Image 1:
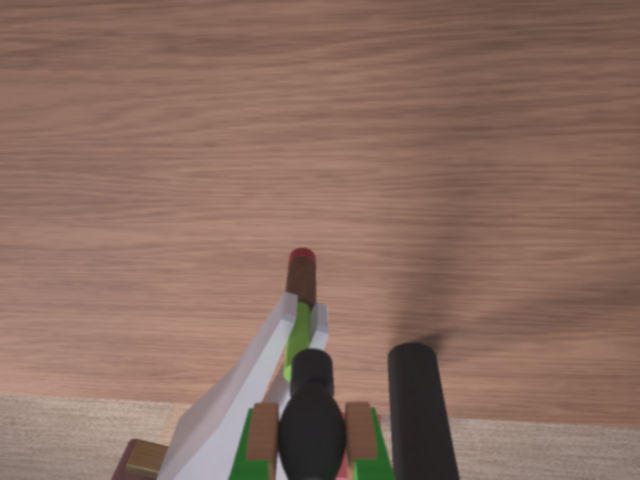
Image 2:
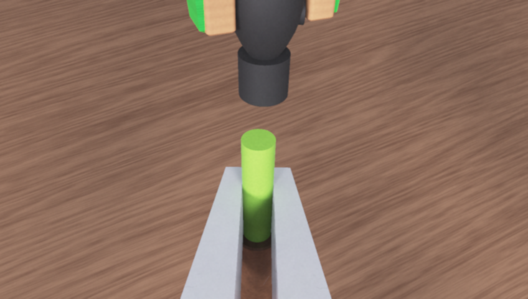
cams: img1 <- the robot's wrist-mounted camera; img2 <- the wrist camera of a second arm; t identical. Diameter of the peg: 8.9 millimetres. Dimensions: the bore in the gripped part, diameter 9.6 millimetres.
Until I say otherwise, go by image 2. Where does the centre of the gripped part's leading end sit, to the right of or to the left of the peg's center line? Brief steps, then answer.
Leading end at (263, 93), peg at (258, 139)
Gap along the axis ≈ 6.4 mm
Pushed straight on, it lands at (262, 113)
Its miss has a component of 4.0 px right
Scale that way ≈ 3.72 px/mm
Offset = 4.0 / 3.72 = 1.1 mm
Answer: Right
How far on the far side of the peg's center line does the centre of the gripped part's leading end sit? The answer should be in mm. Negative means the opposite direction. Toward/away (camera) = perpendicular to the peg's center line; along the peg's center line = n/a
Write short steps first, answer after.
Image 2: leading end at (263, 93), peg at (258, 139)
Image 1: leading end at (312, 363), peg at (296, 374)
Let g be the gap along the axis, d the offset away from image 2's camera, and s the offset to the right in image 2
s ≈ 1.1 mm
In image 2 it looks 12.4 mm out along the axis: 0.78 g + 0.63 d = 12.4
In image 1 it looks -3.3 mm out along the axis: 0.69 g - 0.68 d + 0.23 s = -3.3
Solving: g = 6.4 mm, d = 11.7 mm
Answer: 11.7
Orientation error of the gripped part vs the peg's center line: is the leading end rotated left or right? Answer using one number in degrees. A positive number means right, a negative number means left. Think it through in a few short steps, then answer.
Leading end at (263, 93)
20 mm back along its center line: (264, 21)
If it were straight, that would be at (264, 21)
The difference has a component of 0.0 px right
At about 4.22 px/mm, that's 0.0 / 4.22 = 0.0 mm
Its back end leans asin(0.0 / 20) = 0° that way
Answer: 0
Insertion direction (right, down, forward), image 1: [-0.02, -0.44, 0.90]
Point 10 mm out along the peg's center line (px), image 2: (258, 107)
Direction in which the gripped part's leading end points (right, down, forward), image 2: [-0.02, 0.76, 0.65]
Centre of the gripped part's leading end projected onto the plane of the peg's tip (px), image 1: (312, 350)
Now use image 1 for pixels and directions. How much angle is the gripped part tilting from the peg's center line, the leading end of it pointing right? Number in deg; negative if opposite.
0
